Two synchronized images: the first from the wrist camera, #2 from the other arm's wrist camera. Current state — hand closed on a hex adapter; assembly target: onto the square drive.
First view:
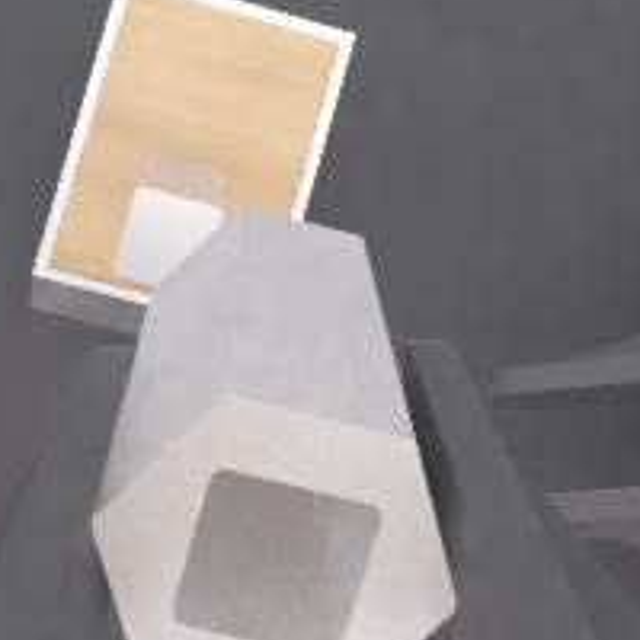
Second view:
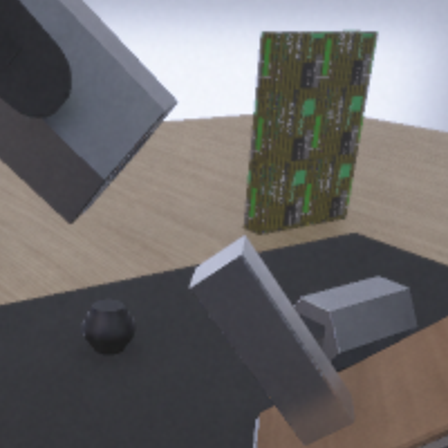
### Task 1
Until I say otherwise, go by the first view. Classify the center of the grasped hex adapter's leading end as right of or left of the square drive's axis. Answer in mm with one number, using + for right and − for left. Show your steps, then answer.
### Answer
Leading end at [272, 318], square drive at [168, 241]
Gap along the axis ≈ 26.1 mm
Pushed straight on, it lands at [260, 266]
Its miss has a component of 92.8 px right
Scale that way ≈ 7.14 px/mm
Offset = 92.8 / 7.14 = 13.0 mm
Final answer: 13.0

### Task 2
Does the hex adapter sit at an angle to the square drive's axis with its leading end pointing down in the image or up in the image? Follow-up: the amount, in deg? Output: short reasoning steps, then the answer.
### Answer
Leading end at [272, 318]
30 mm back along its center line: [275, 480]
If it were straight, that would be at [295, 420]
The difference has a component of 62.3 px down in the image
At about 12.0 px/mm, that's 62.3 / 12.0 = 5.2 mm
Its rear end leans asin(5.2 / 30) = 10° that way, so its leading end points up in the image
Final answer: Up, 10 degrees

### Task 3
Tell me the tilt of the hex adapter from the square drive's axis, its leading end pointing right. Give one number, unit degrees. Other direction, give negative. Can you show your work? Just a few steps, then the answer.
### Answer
Leading end at [272, 318]
30 mm back along its center line: [275, 480]
If it were straight, that would be at [295, 420]
The difference has a component of 19.8 px left
At about 11.88 px/mm, that's 19.8 / 11.88 = 1.7 mm
Its rear end leans asin(1.7 / 30) = 3° that way, so its leading end points right
Final answer: 3

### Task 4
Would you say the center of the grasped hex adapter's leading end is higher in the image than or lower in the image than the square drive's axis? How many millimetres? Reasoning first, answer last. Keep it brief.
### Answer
Leading end at [272, 318], square drive at [168, 241]
Gap along the axis ≈ 26.1 mm
Pushed straight on, it lands at [260, 266]
Its miss has a component of 26.2 px down in the image
Scale that way ≈ 7.15 px/mm
Offset = 26.2 / 7.15 = 3.7 mm
Final answer: Lower, 3.7 mm

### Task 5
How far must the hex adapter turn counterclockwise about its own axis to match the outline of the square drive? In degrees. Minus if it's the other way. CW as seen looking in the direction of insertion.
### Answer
-1
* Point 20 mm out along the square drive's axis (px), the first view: [160, 276]
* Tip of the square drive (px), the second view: [217, 261]
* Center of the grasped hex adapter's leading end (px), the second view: [124, 163]
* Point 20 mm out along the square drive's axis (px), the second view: [159, 177]
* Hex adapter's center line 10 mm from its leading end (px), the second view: [80, 120]
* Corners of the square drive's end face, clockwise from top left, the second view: [196, 267], [245, 234], [241, 254], [188, 289]
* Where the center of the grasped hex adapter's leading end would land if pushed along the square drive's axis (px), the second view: [211, 284]

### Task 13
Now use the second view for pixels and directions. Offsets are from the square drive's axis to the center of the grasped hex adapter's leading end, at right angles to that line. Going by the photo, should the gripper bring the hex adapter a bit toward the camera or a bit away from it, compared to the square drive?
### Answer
A bit away from the camera, 13.0 mm.

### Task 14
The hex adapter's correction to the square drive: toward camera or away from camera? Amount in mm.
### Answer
Away from camera, 13.0 mm.

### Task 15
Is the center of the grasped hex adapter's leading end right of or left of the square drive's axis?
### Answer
Left

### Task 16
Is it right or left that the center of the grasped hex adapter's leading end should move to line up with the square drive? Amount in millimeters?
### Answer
Right, 3.6 mm

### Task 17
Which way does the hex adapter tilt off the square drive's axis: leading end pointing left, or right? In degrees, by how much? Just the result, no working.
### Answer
Right, 10 degrees
